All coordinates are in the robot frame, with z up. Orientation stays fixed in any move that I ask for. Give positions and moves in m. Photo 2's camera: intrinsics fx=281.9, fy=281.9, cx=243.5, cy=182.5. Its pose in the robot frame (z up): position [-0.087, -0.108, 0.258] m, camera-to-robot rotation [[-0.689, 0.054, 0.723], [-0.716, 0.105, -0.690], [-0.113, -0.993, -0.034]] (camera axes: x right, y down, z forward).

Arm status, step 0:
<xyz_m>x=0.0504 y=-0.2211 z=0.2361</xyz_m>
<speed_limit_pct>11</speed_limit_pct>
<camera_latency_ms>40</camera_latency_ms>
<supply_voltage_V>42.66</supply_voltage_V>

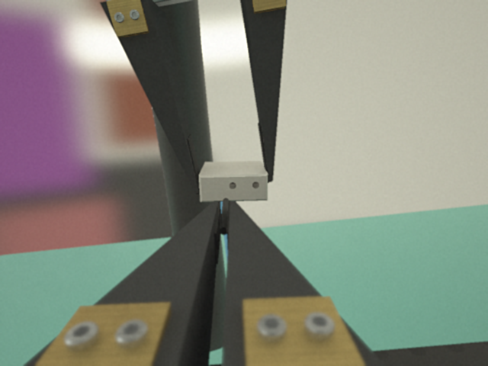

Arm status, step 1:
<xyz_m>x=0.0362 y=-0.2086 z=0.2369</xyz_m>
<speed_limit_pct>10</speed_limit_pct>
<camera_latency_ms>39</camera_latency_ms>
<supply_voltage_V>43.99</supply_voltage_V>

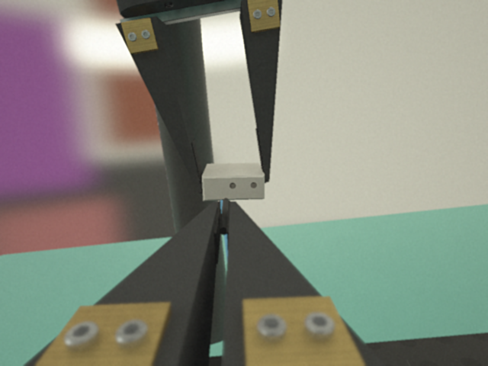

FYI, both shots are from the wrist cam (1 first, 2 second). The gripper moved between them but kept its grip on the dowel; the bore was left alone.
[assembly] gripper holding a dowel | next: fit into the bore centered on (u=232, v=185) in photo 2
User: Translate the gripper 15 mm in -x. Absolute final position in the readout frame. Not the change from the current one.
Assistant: x=0.0212 y=-0.2086 z=0.2369
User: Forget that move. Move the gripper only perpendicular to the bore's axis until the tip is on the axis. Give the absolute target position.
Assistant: x=0.0327 y=-0.2116 z=0.2390
